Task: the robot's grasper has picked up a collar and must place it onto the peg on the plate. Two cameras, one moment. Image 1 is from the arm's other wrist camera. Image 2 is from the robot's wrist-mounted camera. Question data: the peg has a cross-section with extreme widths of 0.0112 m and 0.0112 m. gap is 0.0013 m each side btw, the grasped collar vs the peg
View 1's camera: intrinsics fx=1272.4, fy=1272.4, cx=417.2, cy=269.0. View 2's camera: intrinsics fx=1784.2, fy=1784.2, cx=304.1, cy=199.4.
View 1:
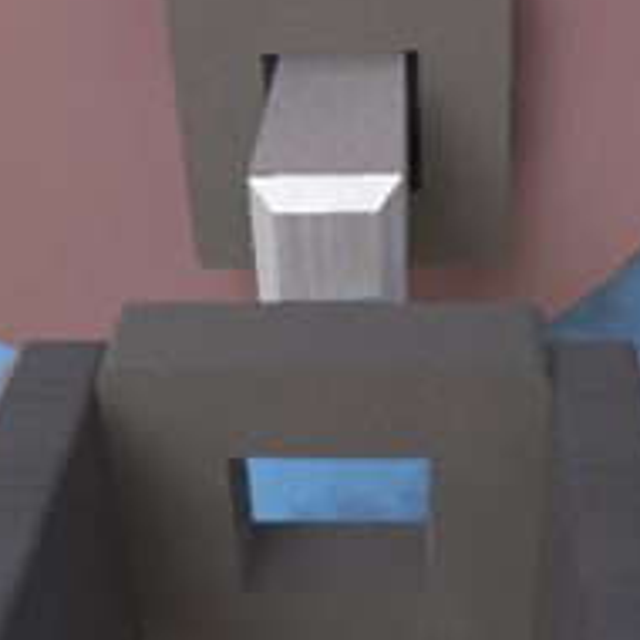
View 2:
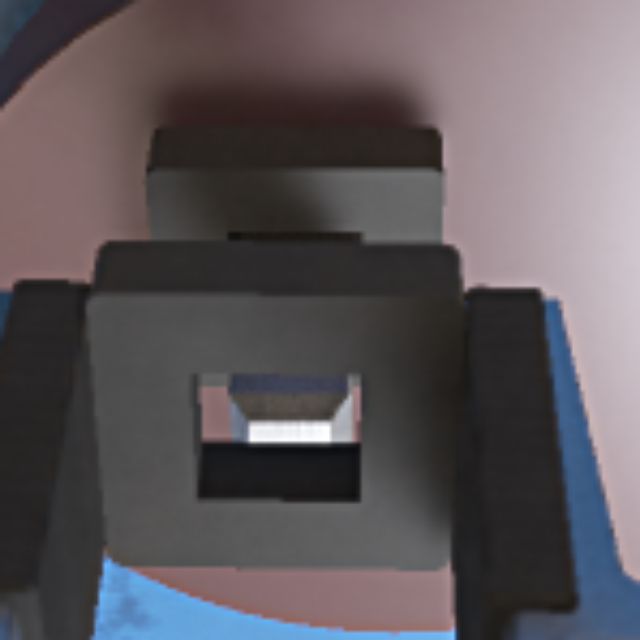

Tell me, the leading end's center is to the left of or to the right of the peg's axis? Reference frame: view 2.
left
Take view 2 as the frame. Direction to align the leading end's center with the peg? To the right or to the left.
right
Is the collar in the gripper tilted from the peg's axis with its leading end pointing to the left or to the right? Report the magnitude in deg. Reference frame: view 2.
0.2° left
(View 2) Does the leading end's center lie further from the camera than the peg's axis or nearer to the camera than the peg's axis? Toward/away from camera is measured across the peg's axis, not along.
nearer
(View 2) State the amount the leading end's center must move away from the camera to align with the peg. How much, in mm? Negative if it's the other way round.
14.3
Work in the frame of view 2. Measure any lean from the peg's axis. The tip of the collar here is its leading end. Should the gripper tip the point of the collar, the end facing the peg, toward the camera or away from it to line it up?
Toward the camera
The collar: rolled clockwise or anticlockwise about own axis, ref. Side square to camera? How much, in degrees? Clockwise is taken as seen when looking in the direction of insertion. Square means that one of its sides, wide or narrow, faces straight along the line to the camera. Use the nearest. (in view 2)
2.5° anticlockwise
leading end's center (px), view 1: (337, 456)
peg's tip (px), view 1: (327, 256)
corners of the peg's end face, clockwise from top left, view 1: (273, 212), (376, 210), (380, 298), (281, 300)
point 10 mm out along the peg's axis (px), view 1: (318, 331)
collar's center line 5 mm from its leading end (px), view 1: (333, 504)
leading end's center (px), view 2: (280, 381)
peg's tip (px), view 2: (290, 451)
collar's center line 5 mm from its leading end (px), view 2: (278, 419)
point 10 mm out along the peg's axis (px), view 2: (286, 534)
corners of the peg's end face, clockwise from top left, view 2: (248, 422), (329, 422), (331, 478), (251, 478)
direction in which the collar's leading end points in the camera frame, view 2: [0.02, -0.56, 0.83]
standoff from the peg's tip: 5.5 mm
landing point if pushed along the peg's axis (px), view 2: (282, 337)
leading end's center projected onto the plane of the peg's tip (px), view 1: (341, 413)
